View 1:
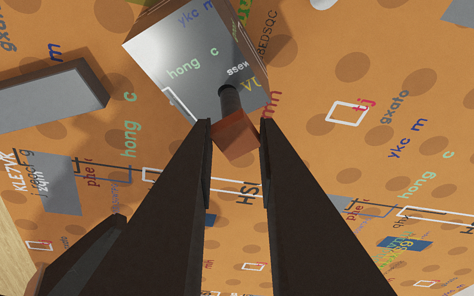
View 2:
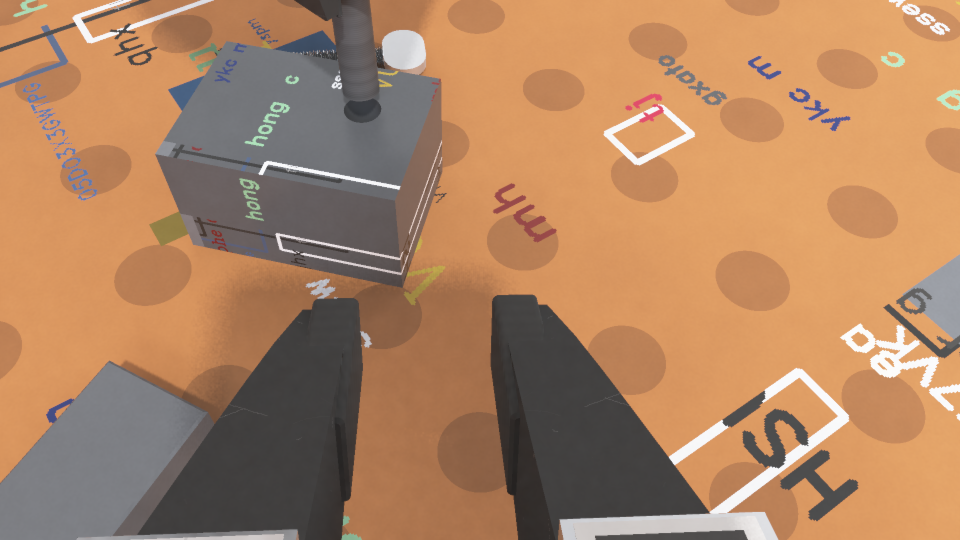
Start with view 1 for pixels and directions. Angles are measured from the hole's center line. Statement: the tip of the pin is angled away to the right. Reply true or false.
false

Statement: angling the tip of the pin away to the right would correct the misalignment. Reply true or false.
true

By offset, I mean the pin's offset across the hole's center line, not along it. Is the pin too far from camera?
No

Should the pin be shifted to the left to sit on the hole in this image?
Yes

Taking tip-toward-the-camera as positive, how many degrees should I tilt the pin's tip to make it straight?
7 degrees
